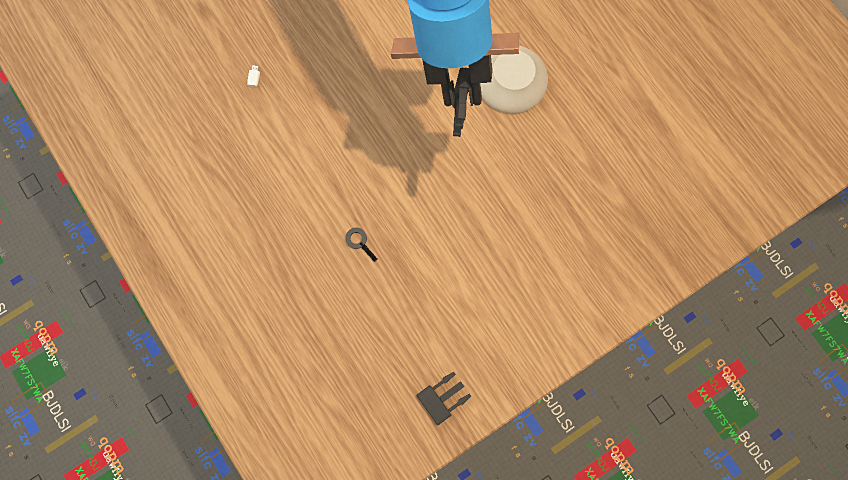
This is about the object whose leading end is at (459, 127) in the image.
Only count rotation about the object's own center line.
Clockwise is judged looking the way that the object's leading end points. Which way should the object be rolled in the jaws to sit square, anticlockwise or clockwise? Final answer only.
Clockwise
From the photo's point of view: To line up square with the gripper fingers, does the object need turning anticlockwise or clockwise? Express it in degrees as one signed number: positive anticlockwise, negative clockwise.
15
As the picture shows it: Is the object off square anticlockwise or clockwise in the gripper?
Clockwise
